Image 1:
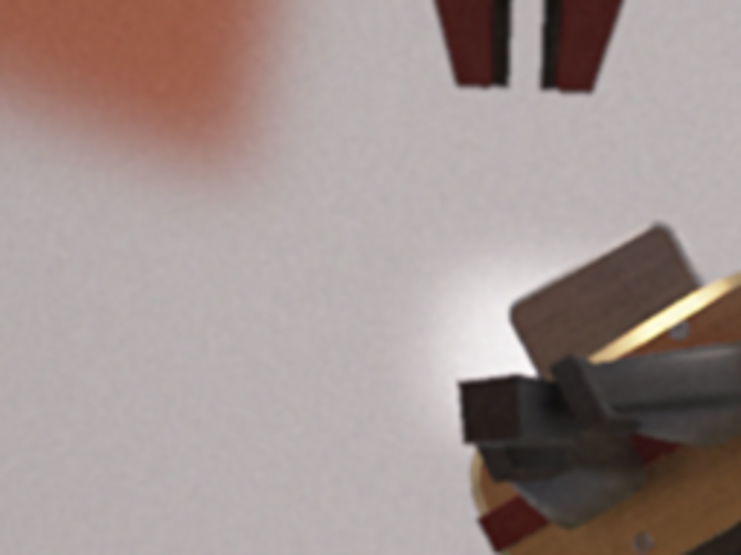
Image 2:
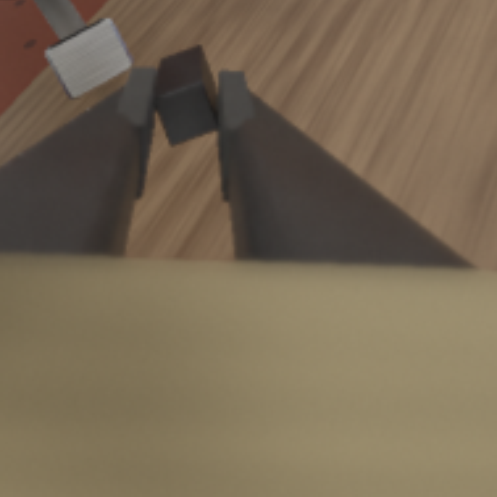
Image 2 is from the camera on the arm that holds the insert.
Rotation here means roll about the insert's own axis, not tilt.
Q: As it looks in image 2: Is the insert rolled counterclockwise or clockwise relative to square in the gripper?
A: counterclockwise
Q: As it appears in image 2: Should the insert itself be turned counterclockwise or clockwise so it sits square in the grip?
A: clockwise
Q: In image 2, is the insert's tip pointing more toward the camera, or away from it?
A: away
